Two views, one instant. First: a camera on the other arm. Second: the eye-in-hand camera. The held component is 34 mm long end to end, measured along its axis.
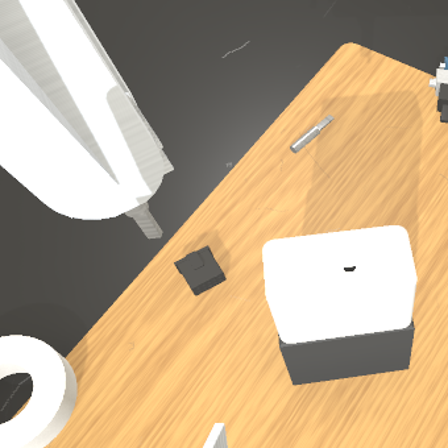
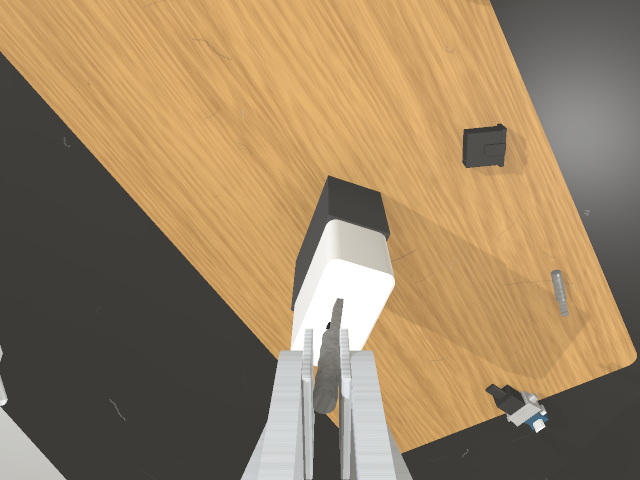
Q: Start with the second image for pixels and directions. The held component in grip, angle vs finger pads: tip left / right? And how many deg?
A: 6° right
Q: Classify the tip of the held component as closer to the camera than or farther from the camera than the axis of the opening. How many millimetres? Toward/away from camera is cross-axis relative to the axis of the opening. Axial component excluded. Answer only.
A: 54 mm closer
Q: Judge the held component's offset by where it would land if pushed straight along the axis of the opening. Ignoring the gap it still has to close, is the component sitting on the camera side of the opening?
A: Yes
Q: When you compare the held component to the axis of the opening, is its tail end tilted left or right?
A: left
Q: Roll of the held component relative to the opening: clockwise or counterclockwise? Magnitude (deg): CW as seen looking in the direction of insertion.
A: Unclear from this view: probably between 13° clockwise and 15° counterclockwise. A closer look or another angle would help.
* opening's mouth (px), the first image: x=349, y=269
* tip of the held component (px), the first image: x=154, y=235
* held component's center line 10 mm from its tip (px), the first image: x=141, y=216
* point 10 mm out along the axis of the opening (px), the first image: x=348, y=254
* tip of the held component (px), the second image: x=338, y=303
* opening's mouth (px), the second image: x=329, y=326
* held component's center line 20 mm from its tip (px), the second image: x=330, y=355
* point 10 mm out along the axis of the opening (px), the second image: x=329, y=342
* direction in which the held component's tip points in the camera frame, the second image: [0.11, -0.46, 0.88]
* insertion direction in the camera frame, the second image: [0.01, -0.49, 0.87]
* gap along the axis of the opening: 57 mm
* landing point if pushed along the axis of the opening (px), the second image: x=334, y=208
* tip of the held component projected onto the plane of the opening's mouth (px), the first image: x=209, y=327
